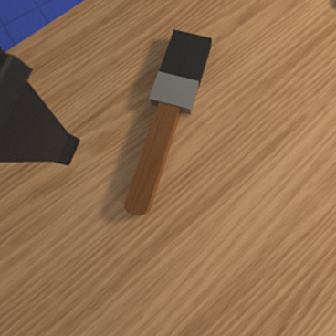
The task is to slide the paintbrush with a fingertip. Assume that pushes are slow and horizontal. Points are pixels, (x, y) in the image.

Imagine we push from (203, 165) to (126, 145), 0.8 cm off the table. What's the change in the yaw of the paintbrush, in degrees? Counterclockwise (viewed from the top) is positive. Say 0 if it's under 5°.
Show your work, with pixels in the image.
In the image, it goes mostly left.
The center of mass is at (170, 105).
The push's line passes below the center of mass.
Pushing left, below the center of mass, turns it clockwise.
Answer: -29
